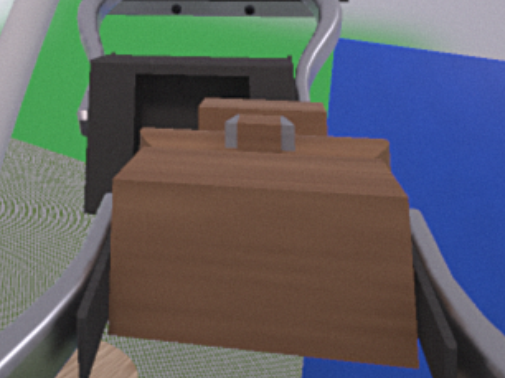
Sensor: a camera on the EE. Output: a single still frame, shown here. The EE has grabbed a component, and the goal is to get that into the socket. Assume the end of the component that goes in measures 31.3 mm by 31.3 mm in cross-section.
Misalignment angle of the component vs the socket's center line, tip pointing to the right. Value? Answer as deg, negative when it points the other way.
2.2
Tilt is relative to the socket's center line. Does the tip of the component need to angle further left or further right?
Further left
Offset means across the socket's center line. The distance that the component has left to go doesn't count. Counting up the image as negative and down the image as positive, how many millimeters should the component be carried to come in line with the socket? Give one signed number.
-4.2 mm
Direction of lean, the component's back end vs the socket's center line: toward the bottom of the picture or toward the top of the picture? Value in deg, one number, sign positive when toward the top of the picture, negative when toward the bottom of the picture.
-0.1
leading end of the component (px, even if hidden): (263, 160)
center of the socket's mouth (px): (191, 136)
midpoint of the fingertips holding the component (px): (257, 219)
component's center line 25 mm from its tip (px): (261, 191)
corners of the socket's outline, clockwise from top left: (135, 73), (249, 76), (250, 203), (131, 196)
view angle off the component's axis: 14.6°
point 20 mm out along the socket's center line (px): (182, 154)
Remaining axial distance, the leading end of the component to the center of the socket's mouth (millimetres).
Hard to tell from nearly end-on: roughly 0 to 15 mm. A side view would help.
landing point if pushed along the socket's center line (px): (263, 154)
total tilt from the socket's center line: 2.2°
